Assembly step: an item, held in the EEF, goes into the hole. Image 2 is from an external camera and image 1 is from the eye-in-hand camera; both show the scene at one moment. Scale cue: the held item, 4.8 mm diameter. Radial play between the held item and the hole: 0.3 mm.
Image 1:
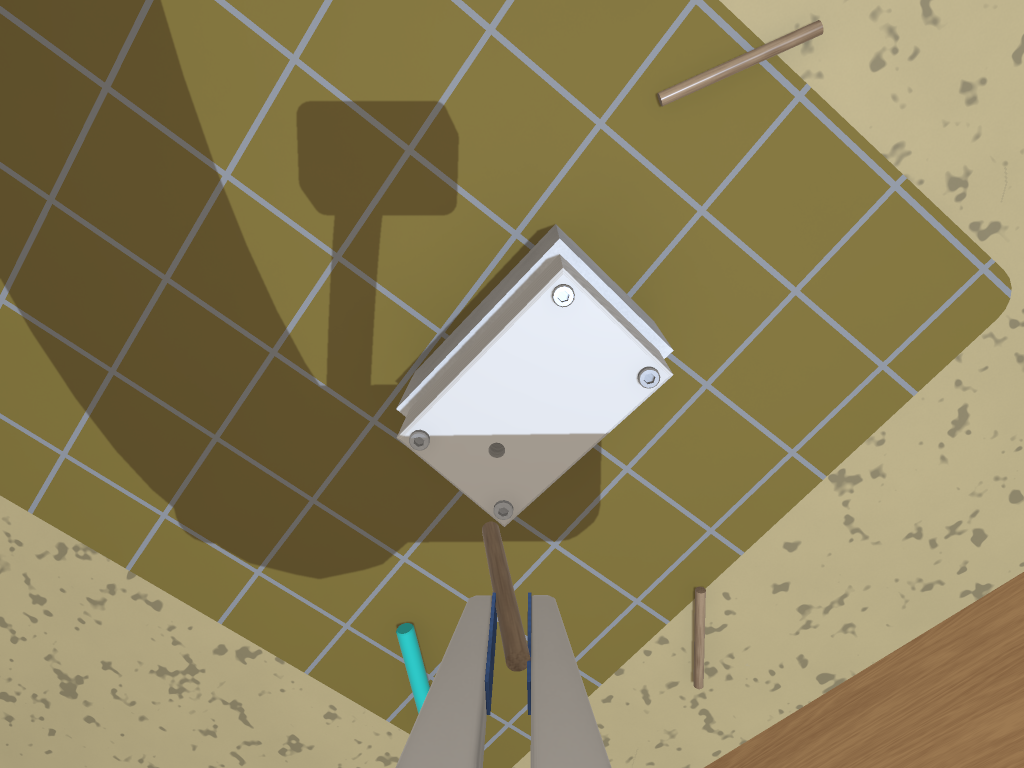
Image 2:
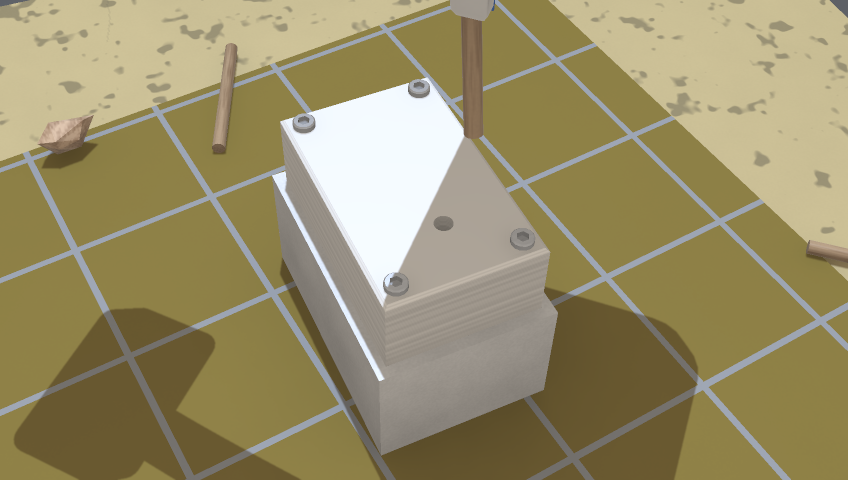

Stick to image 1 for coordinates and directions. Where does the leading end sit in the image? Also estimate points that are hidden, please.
(490, 529)
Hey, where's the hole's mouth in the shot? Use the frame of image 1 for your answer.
(496, 450)
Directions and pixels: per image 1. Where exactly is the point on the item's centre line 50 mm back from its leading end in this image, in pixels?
(513, 640)
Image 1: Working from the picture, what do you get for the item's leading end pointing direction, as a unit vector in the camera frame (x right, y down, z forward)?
[-0.12, -0.23, 0.97]
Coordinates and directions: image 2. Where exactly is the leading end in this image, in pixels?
(473, 133)
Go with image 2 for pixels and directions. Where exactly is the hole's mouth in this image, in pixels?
(443, 223)
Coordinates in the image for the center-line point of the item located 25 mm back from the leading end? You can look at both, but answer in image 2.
(471, 40)
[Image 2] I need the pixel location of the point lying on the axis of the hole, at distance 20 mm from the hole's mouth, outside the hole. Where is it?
(446, 171)
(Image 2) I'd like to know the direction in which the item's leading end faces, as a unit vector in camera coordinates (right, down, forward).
[0.04, 0.78, 0.62]
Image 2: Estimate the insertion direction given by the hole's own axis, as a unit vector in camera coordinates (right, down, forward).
[-0.02, 0.65, 0.76]
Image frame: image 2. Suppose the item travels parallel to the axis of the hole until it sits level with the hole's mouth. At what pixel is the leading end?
(466, 230)
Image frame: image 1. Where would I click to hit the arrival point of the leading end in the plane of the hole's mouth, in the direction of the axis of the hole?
(497, 468)
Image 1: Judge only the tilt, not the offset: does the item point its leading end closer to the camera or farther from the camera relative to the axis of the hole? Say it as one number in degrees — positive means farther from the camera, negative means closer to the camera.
8.2
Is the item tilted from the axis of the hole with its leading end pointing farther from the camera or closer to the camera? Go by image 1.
farther
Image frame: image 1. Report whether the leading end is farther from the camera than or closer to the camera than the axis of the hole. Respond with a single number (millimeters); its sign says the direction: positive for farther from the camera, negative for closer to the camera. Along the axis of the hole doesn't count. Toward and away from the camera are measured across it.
6.4
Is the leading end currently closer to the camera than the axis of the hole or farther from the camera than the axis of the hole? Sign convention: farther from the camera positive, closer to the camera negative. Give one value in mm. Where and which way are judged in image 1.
6.4
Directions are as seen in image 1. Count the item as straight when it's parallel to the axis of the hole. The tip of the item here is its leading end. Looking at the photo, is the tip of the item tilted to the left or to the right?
To the left.
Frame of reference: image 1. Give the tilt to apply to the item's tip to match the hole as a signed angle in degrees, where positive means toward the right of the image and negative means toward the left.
+8.0°
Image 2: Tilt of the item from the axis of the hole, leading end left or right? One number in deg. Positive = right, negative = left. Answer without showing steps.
4.2
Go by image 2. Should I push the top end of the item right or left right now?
Right
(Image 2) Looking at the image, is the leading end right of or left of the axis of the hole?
right
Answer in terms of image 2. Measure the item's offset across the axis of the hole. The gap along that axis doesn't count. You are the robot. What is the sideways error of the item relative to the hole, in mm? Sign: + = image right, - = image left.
+6.2 mm
